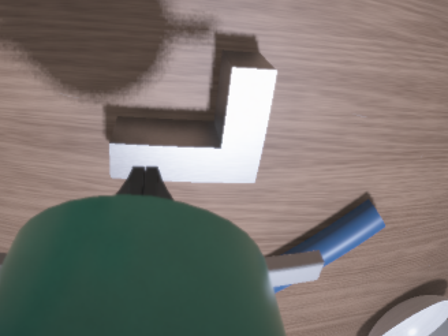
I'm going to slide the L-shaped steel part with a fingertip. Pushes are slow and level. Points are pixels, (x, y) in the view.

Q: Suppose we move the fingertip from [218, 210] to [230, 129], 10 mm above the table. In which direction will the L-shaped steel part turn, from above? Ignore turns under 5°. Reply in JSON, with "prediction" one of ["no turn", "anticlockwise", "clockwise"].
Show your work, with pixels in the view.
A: In the view, it goes mostly up.
The center of mass is at [204, 132]. Projected to the push's height, it's at [202, 126].
The push's line passes right of the center of mass.
Pushing up, right of the center of mass, turns it counterclockwise.
Answer: {"prediction": "anticlockwise"}
